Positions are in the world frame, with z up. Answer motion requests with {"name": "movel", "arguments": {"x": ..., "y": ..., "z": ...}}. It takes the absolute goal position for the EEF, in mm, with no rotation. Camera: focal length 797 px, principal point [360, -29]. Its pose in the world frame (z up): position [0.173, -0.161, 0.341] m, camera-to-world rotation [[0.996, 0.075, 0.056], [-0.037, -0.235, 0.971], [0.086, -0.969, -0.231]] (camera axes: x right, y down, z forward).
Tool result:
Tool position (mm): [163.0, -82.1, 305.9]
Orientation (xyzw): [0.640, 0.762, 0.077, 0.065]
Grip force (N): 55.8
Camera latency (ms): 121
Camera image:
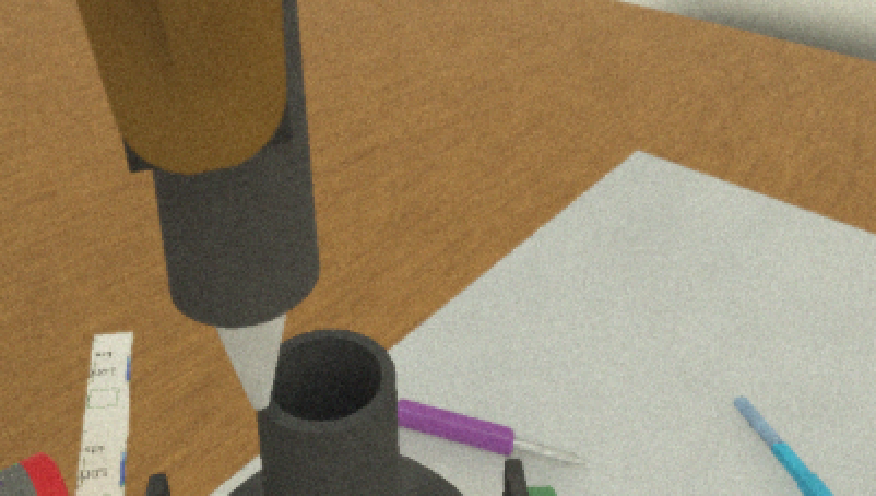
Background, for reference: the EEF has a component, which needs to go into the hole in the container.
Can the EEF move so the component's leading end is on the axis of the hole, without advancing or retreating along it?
{"name": "movel", "arguments": {"x": 170.6, "y": -78.3, "z": 306.9}}
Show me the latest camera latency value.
121 ms
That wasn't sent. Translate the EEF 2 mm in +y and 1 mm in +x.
{"name": "movel", "arguments": {"x": 164.0, "y": -80.1, "z": 305.9}}
